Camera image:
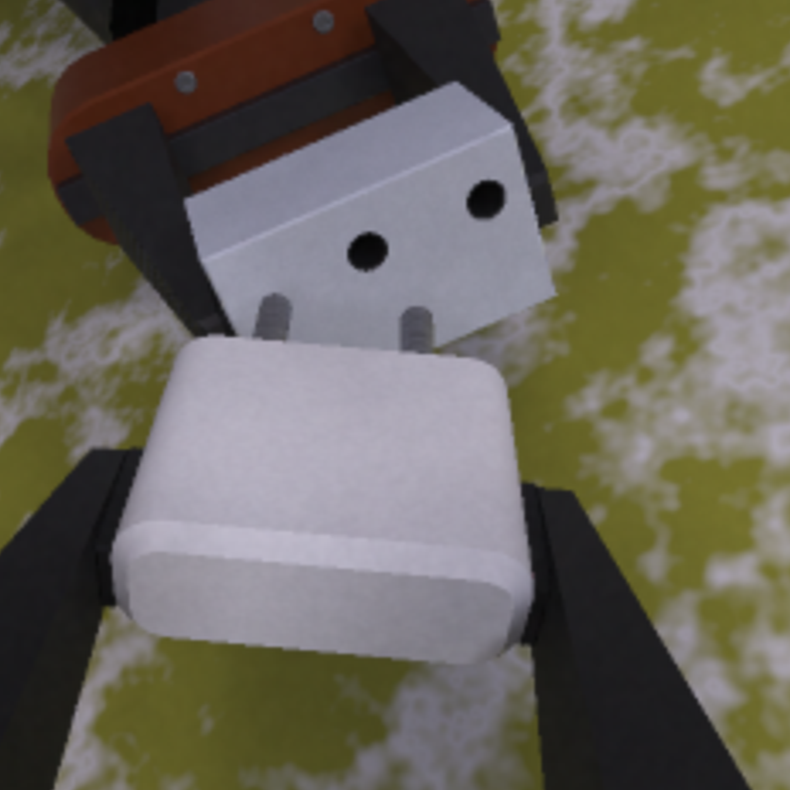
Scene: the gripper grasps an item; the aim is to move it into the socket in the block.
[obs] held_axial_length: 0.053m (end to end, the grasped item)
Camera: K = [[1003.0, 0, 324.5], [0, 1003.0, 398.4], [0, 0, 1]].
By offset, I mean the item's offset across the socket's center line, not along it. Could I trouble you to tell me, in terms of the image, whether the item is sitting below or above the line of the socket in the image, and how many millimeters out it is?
Below, 5 mm

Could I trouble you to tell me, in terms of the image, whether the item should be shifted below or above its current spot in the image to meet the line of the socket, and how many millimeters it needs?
Above, 5 mm

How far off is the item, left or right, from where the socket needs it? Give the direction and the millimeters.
16 mm left

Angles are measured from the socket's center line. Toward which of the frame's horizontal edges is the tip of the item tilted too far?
Toward the top edge

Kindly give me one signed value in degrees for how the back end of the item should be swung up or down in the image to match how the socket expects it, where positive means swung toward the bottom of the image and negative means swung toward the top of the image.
-5°

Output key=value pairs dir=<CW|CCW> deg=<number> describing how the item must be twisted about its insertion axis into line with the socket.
dir=CCW deg=23

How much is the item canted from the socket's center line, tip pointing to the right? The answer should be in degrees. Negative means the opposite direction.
16
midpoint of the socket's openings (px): (427, 226)
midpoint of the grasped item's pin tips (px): (346, 311)
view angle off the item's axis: 31 degrees
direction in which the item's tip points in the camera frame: [0.07, -0.59, 0.81]
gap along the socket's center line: 15 mm
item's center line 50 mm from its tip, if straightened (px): (469, 545)
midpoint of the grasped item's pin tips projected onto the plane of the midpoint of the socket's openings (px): (323, 268)
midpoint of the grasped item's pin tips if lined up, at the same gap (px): (459, 265)
